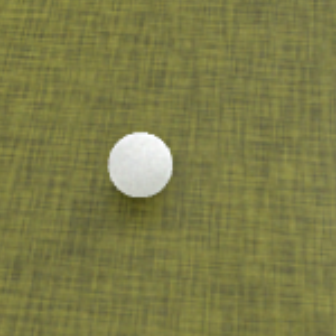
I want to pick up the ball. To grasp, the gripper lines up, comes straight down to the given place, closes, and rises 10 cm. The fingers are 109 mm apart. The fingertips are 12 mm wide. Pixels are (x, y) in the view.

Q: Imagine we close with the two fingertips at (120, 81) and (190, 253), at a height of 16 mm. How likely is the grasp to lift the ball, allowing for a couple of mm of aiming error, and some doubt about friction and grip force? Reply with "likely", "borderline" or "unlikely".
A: likely
